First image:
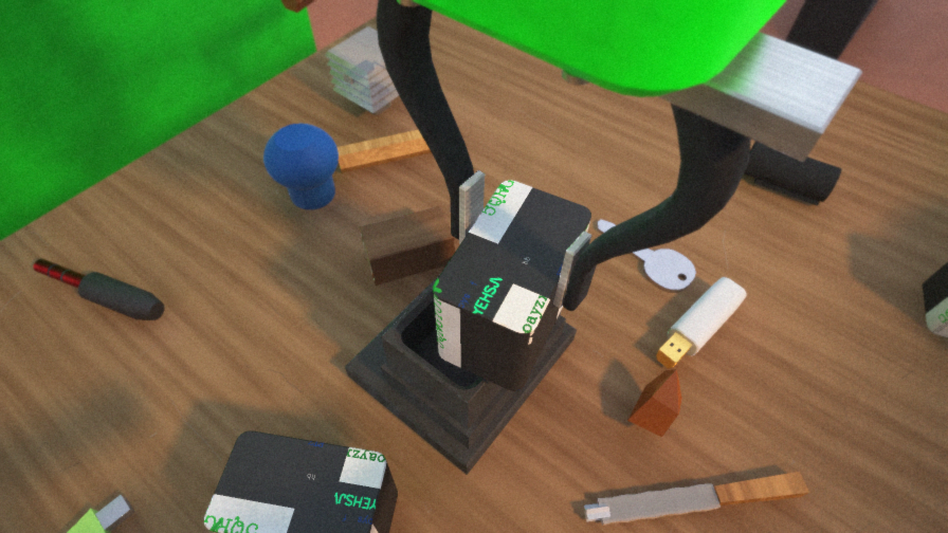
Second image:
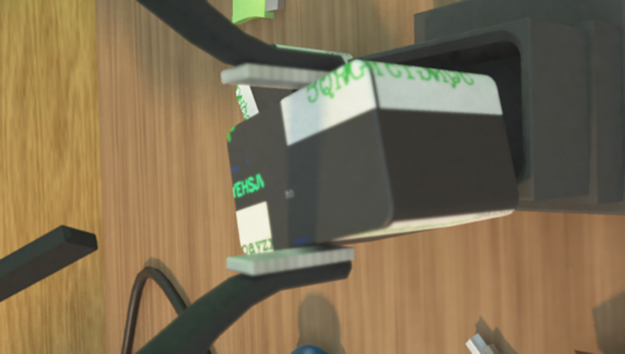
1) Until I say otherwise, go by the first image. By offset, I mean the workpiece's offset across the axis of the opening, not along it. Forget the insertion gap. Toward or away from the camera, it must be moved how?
Away from the camera

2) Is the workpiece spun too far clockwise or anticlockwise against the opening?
anticlockwise

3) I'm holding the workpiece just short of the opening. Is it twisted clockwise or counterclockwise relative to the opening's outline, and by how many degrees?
Counterclockwise, 12.0 degrees.

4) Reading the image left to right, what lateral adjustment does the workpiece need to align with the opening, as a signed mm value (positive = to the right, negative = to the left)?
-10.7 mm

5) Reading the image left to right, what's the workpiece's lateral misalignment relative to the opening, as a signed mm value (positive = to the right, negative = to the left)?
+10.7 mm

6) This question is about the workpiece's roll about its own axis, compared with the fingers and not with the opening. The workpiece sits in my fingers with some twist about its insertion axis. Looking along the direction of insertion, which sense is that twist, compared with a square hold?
Counterclockwise

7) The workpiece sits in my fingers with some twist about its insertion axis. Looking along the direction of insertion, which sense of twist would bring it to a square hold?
Clockwise

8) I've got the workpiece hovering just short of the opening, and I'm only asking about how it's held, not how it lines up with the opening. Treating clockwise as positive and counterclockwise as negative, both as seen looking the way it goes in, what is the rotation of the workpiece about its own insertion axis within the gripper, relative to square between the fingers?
-12.0°
